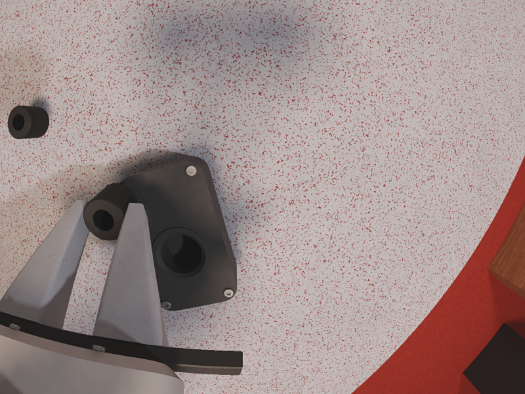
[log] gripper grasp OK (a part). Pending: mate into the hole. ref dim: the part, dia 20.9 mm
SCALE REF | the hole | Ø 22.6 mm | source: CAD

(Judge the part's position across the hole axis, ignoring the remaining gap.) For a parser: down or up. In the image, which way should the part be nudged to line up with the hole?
down

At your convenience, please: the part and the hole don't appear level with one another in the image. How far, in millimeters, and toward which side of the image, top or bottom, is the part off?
Toward the top, 30 mm

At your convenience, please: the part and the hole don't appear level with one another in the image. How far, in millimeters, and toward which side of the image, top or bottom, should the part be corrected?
Toward the bottom, 30 mm

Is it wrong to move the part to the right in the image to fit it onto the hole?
No

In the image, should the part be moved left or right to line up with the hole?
Right

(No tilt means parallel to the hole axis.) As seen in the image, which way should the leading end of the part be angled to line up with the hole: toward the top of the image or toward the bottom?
bottom
